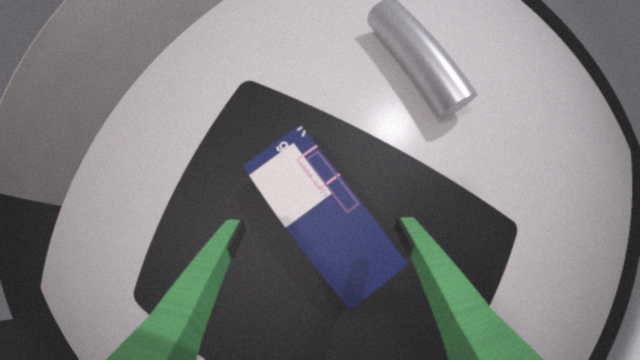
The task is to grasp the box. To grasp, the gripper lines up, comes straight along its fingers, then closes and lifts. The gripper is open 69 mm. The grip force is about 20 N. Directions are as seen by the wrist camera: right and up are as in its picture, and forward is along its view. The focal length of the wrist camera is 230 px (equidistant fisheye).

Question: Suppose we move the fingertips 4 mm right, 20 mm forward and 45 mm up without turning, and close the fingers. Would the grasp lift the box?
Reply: No

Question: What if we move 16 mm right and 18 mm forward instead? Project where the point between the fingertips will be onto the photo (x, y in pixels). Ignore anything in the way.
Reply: (351, 218)

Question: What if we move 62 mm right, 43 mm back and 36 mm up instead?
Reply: (506, 133)

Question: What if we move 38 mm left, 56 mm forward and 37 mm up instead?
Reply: (265, 155)

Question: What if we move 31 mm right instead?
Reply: (388, 223)
